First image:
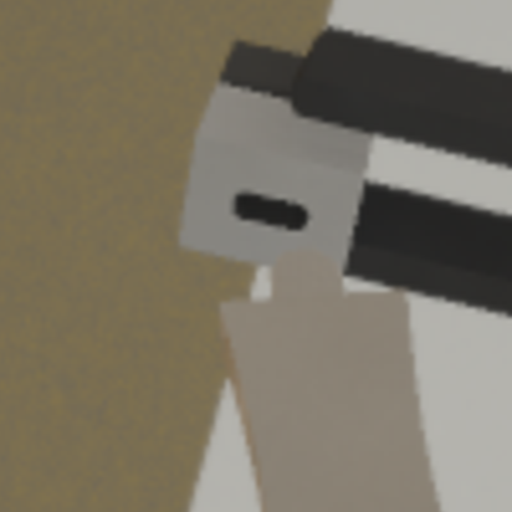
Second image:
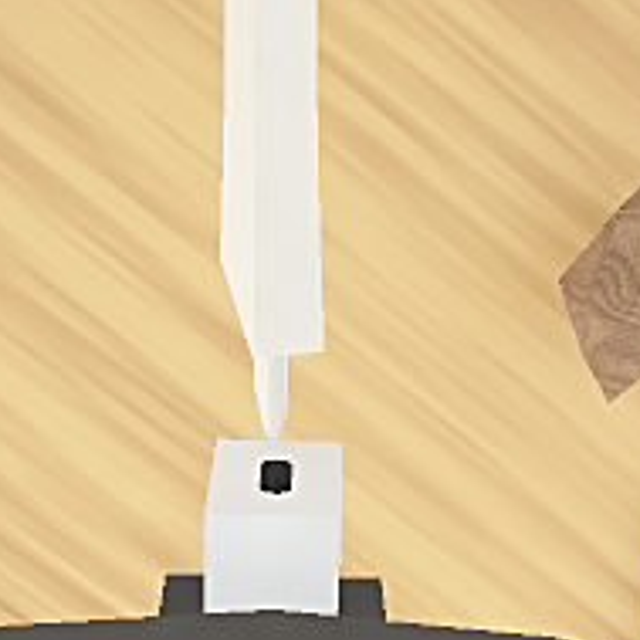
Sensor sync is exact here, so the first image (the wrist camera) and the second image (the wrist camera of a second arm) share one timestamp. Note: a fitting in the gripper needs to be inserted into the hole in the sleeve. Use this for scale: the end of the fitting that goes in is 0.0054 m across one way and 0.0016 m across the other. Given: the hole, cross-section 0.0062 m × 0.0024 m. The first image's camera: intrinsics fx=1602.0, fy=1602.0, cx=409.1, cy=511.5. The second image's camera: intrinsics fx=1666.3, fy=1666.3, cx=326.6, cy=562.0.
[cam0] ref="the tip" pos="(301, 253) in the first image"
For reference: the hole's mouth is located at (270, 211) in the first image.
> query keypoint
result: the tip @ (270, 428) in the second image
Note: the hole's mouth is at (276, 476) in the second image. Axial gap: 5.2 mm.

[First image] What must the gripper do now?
Tilt the fitting's back end 12 degrees to the left, pivoting on its tip. Twist it 13 degrees clockwise, as seen from its back end. Move the fitting 3.2 mm to the left. Then slide it straight in.
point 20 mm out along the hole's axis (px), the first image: (235, 333)
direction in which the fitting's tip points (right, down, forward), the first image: [-0.14, -0.61, 0.78]
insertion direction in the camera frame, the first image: [0.05, -0.58, 0.81]
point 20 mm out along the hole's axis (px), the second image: (280, 214)
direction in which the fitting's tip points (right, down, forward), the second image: [-0.02, 0.78, 0.63]
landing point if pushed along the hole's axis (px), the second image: (269, 493)
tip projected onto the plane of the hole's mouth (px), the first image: (308, 225)
